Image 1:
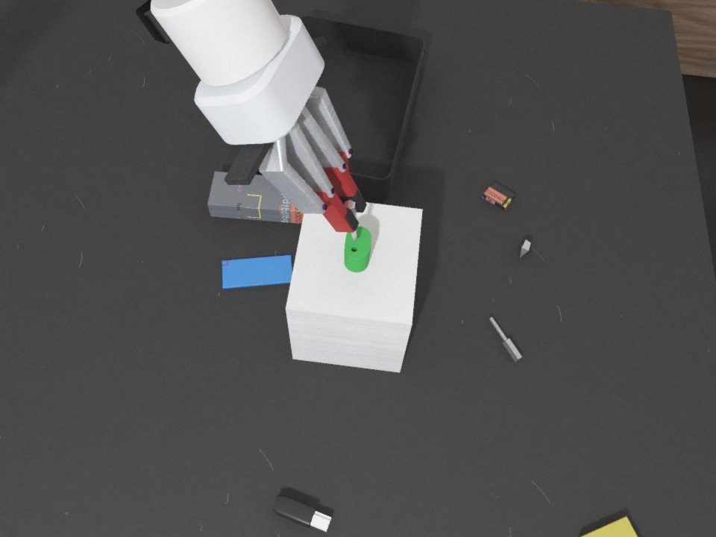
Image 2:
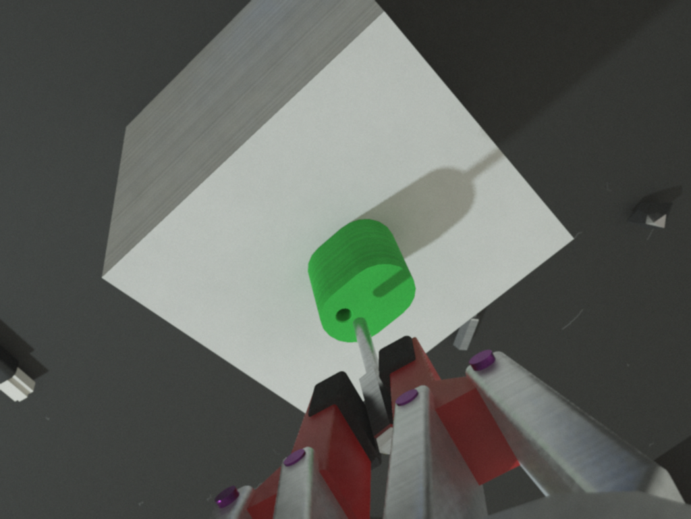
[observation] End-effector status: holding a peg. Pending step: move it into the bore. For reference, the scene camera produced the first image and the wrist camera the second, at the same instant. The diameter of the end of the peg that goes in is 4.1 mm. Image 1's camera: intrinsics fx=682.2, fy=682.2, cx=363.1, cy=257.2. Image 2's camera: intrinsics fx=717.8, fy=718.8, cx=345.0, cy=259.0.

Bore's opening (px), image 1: (354, 249)
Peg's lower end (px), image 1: (354, 240)
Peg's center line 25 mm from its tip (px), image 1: (352, 223)
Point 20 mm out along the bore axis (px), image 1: (354, 236)
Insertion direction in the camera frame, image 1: [-0.04, 0.48, 0.87]
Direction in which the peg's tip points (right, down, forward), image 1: [0.07, 0.53, 0.85]
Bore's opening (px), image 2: (344, 315)
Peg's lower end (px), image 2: (359, 323)
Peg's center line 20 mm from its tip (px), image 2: (371, 363)
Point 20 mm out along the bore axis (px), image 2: (357, 359)
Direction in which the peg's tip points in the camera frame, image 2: [-0.14, -0.45, 0.88]
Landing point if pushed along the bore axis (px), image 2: (354, 307)
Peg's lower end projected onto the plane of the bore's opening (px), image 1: (354, 244)

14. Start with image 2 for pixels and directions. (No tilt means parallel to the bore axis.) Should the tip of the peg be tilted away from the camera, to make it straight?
No

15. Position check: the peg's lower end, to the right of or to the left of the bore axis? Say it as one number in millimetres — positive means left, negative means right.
-4

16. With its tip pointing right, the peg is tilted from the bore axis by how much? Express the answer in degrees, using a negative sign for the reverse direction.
1

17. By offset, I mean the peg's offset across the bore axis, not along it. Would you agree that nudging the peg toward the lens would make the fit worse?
Yes

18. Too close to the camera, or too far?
Too close.

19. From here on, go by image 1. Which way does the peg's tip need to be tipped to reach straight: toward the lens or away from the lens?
Away from the lens, by 3°.
